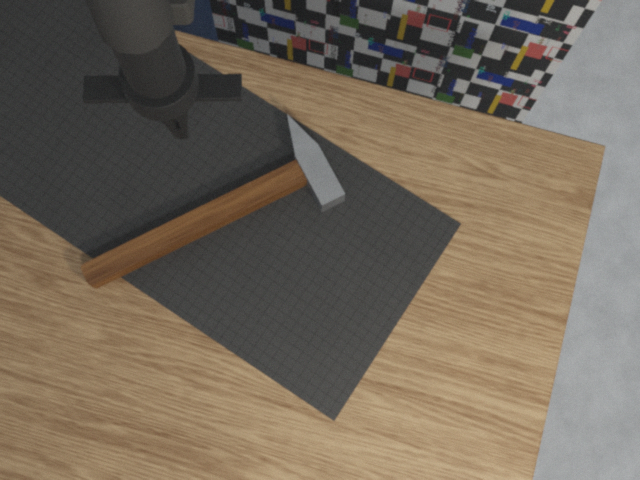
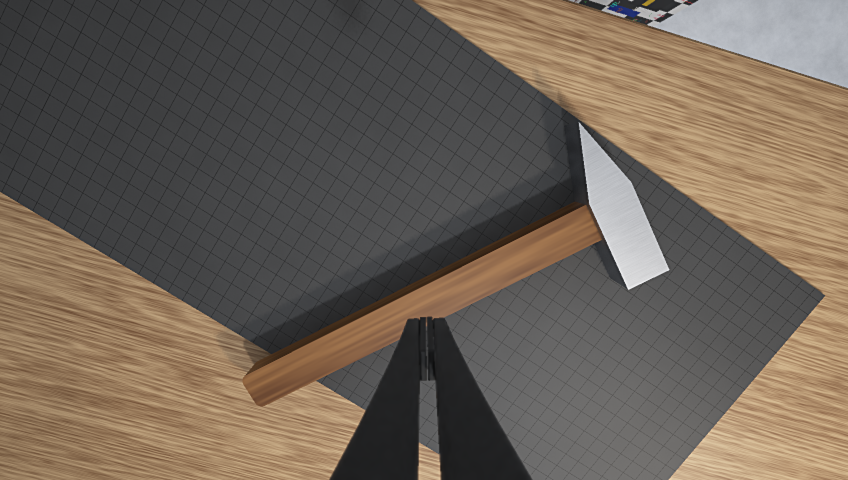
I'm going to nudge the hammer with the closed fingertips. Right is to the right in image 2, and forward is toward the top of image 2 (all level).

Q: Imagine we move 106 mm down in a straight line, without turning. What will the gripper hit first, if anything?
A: Nothing
